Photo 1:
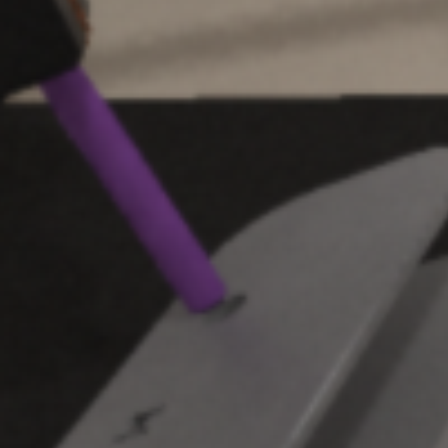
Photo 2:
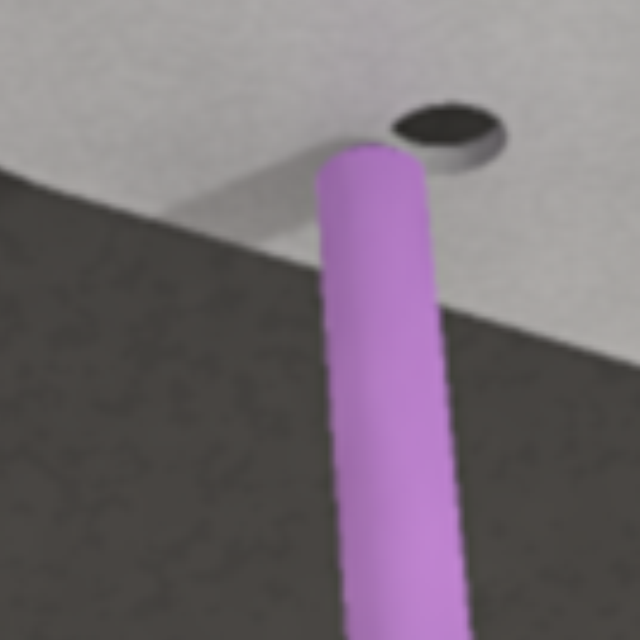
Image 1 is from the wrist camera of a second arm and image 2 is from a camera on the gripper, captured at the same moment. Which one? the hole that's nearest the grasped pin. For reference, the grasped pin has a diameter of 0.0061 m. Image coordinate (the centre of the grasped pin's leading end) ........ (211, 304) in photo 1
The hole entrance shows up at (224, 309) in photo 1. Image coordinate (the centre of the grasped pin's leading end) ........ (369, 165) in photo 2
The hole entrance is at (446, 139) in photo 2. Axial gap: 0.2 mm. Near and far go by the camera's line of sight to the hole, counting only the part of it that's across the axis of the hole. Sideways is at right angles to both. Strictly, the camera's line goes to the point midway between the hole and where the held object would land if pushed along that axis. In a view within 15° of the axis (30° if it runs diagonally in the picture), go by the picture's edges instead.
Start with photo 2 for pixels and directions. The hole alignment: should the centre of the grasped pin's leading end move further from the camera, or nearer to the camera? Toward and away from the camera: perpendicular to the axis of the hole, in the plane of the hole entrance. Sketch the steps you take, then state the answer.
Photo 2: tip at (369, 165), hole at (446, 139)
Photo 1: tip at (211, 304), hole at (224, 309)
Let g be the gap along the axis, d the offset away from photo 2's camera, and s the offset to the right in photo 2
s ≈ -4.3 mm
In photo 2 it looks 1.1 mm out along the axis: 0.81 g + 0.59 d + 0.01 s = 1.1
In photo 1 it looks -1.1 mm across the axis (right is positive): -0.99 d - 0.12 s = -1.1
Solving: g = 0.2 mm, d = 1.6 mm
Answer: Nearer
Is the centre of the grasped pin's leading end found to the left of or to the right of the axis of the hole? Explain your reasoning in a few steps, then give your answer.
Tip at (369, 165), hole at (446, 139)
Gap along the axis ≈ 0.2 mm
Pushed straight in, it lands at (369, 161)
Its miss has a component of 78.0 px to the left
Scale that way ≈ 18.05 px/mm
Offset = 78.0 / 18.05 = 4.3 mm
Answer: Left
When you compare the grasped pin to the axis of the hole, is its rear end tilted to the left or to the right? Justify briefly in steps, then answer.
Tip at (369, 165)
20 mm back along its center line: (394, 471)
If it were straight, that would be at (381, 476)
The difference has a component of 13.5 px to the right
At about 19.21 px/mm, that's 13.5 / 19.21 = 0.7 mm
Its rear end leans asin(0.7 / 20) = 2° that way, so its tip points to the left
Answer: Right
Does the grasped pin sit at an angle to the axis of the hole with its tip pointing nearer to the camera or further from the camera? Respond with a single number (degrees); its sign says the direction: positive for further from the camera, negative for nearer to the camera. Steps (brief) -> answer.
If it were straight, the grasped pin would be seen about 54° from end-on
It's seen about 53° from end-on
Its rear end leans 54 - 53 = 1° nearer to the camera, so its tip points further from the camera
Answer: 1
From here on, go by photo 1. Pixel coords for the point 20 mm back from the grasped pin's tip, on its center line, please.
(134, 189)
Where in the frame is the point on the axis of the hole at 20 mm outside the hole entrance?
(144, 193)
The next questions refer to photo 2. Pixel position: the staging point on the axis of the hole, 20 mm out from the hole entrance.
(464, 452)
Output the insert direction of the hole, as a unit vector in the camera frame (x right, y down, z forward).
[-0.01, -0.88, 0.48]
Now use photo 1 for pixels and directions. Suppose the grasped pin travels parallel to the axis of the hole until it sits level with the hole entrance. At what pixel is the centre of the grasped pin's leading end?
(212, 305)
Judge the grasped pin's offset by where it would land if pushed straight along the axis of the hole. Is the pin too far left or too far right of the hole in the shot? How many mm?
Left, 1.1 mm
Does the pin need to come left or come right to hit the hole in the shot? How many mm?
Right, 1.1 mm
